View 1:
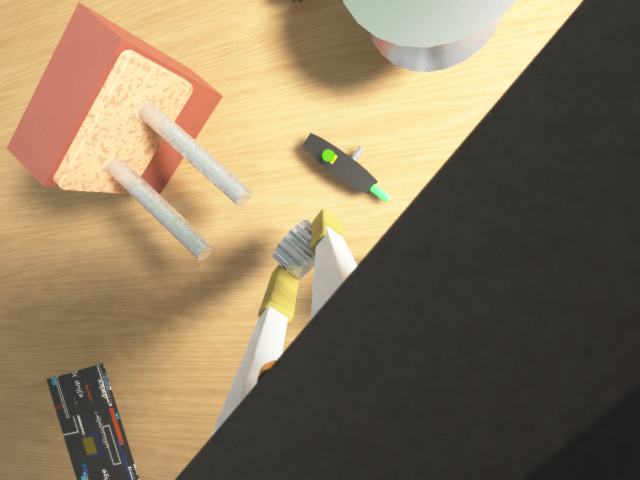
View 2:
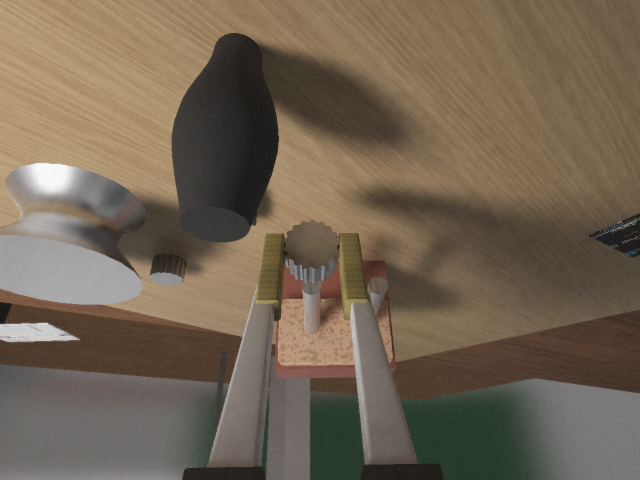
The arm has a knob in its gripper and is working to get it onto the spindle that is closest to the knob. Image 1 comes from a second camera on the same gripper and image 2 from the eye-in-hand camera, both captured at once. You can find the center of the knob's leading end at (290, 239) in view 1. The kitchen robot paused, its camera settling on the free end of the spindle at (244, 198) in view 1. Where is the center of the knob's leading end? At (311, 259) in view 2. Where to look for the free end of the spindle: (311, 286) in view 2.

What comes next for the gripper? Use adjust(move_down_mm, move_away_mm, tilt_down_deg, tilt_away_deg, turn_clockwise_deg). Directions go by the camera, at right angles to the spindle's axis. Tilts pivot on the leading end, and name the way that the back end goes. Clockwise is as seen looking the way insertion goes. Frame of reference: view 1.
adjust(0.0, 0.0, 0, 0, 0)
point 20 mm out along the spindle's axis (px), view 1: (279, 229)
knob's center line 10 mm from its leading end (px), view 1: (308, 255)
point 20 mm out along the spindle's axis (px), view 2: (311, 266)
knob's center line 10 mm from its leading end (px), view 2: (311, 247)
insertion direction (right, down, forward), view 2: [-0.01, 0.50, 0.87]
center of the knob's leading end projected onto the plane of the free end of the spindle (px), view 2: (311, 286)
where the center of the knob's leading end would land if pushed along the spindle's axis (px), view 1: (244, 198)

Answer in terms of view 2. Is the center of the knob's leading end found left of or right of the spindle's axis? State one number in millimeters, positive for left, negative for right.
0.0
